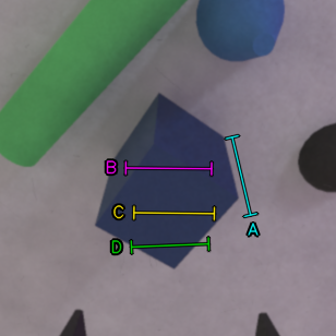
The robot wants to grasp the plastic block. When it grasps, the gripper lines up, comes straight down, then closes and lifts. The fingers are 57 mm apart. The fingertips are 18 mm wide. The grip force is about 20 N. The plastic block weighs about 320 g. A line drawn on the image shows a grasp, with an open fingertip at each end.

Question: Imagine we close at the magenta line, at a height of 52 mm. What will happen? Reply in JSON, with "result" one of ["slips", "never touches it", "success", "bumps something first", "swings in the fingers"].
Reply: {"result": "bumps something first"}
